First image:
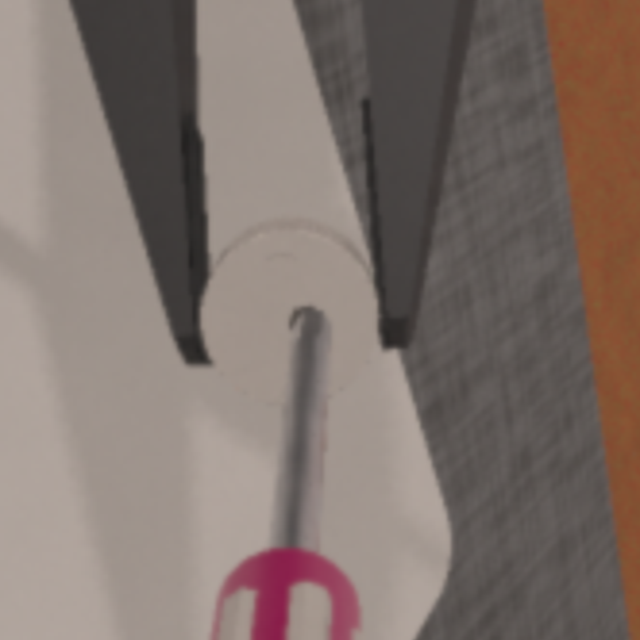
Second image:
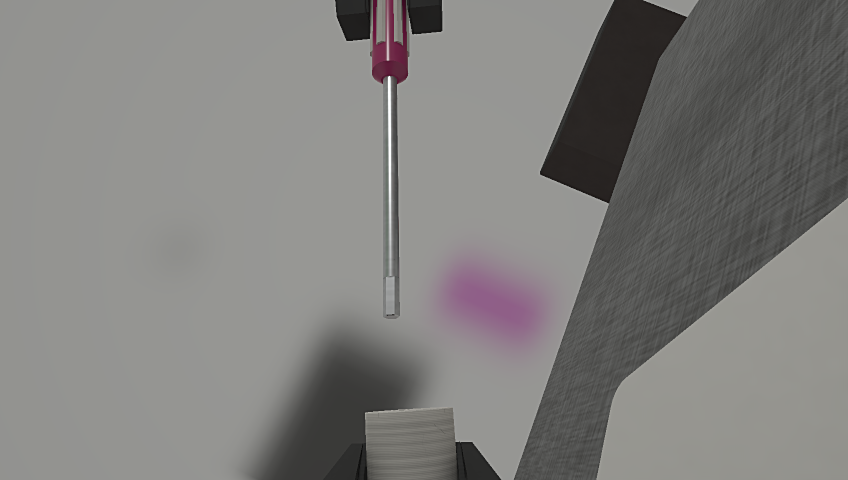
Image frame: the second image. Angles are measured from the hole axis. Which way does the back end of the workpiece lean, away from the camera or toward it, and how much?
Away from the camera, 7.8 degrees.
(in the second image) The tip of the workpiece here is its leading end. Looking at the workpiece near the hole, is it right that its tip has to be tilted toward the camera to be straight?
No
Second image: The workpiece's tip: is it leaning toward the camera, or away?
toward
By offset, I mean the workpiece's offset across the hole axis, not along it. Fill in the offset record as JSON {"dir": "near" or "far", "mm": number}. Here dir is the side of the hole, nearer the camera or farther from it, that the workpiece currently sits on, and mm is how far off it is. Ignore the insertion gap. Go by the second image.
{"dir": "near", "mm": 3.0}
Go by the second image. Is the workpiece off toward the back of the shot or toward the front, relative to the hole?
Toward the front
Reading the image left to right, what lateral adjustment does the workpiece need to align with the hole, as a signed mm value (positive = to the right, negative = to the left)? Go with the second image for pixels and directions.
+1.3 mm
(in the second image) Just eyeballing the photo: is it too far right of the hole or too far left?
It's too far left.
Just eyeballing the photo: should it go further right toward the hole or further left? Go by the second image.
It should go further right.
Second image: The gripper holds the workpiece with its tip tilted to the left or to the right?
The tip is tilted to the left.
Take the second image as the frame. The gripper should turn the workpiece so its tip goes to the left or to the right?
So the tip goes to the right.
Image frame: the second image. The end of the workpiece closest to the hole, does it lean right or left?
It leans left.
